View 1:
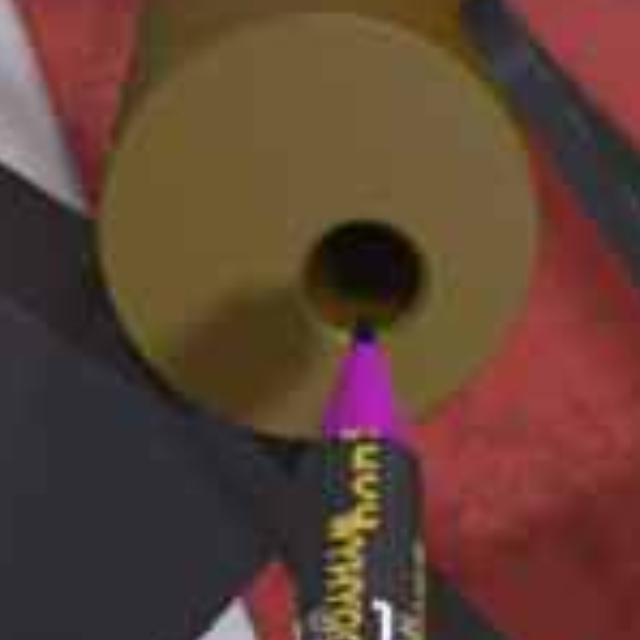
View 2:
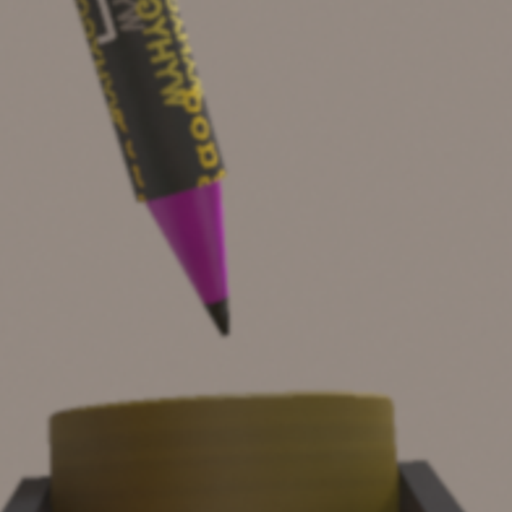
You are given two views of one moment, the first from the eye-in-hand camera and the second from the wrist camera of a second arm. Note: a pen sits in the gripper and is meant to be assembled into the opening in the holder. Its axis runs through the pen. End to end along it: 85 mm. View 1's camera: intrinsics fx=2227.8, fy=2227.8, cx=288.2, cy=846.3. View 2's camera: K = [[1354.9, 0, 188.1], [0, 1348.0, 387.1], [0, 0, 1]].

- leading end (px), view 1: (364, 319)
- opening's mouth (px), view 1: (362, 282)
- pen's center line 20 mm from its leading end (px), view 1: (360, 505)
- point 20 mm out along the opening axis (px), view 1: (364, 383)
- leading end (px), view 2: (226, 335)
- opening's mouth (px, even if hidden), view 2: (229, 403)
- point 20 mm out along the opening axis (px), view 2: (219, 221)
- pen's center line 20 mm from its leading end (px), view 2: (172, 156)
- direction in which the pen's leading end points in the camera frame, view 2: [0.29, 0.93, 0.22]
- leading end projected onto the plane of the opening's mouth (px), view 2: (229, 403)
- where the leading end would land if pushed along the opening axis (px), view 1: (363, 284)
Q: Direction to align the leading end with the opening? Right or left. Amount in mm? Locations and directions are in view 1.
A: 0.1 mm left
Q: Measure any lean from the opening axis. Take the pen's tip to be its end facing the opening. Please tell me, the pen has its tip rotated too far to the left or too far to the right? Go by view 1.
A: Too far to the right.
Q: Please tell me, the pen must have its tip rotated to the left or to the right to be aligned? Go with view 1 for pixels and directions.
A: To the left.
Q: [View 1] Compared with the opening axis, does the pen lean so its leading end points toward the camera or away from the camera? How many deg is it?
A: 22.4° toward
